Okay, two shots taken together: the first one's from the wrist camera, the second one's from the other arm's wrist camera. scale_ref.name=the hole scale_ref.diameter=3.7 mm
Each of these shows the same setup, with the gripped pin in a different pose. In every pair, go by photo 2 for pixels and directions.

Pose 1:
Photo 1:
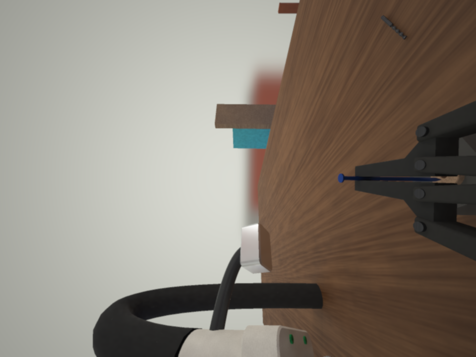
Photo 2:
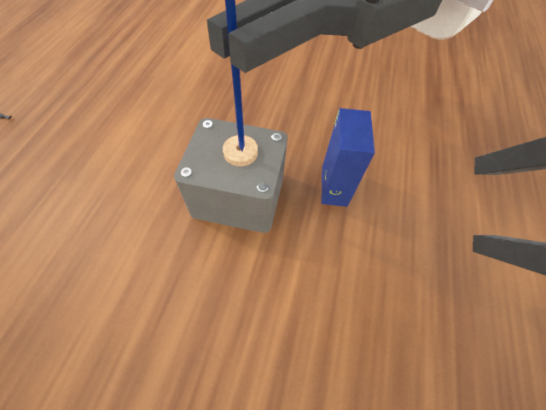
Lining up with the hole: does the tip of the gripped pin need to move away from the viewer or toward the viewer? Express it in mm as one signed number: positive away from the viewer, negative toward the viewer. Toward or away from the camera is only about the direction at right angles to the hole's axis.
+2.8
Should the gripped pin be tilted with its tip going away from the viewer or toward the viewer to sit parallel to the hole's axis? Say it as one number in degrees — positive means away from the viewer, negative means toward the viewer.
0
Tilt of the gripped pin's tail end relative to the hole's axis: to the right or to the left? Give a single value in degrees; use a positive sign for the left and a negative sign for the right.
0
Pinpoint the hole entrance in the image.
[240, 147]
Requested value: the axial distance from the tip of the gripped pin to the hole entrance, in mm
0.2 mm

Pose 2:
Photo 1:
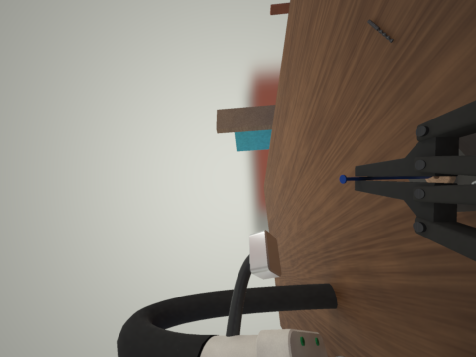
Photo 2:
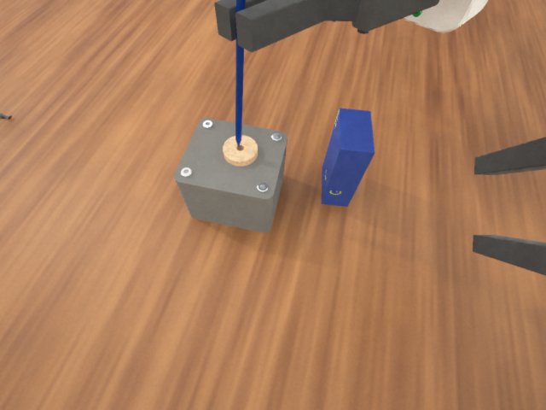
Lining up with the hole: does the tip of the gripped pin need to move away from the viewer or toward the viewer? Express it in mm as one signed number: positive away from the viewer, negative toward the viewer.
+0.7
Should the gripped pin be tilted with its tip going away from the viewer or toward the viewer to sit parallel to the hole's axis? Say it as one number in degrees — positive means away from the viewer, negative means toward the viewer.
+7
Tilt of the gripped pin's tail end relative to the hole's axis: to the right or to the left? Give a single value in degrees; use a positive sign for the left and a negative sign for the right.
-5
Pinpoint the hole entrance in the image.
[240, 147]
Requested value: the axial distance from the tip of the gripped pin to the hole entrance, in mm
1.6 mm

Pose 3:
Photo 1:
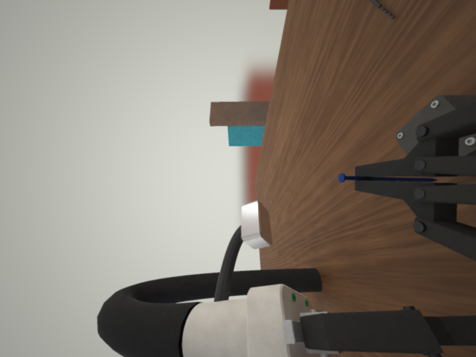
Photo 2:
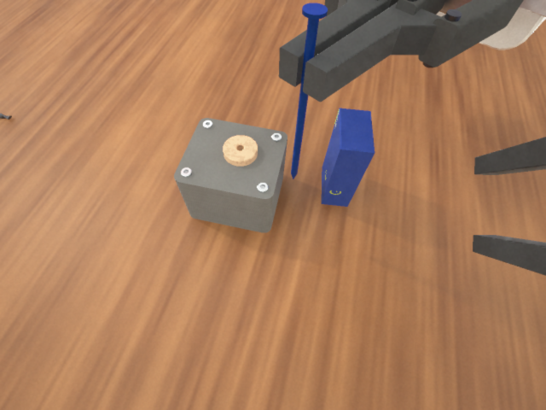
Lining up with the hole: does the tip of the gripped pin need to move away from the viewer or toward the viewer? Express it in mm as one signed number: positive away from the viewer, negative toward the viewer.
+18.0
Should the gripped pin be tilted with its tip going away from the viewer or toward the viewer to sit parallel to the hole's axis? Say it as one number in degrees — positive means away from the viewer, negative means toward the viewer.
+3
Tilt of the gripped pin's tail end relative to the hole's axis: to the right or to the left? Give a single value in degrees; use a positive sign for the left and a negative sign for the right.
+1
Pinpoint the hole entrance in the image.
[240, 147]
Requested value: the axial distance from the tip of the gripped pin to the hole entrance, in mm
0.2 mm
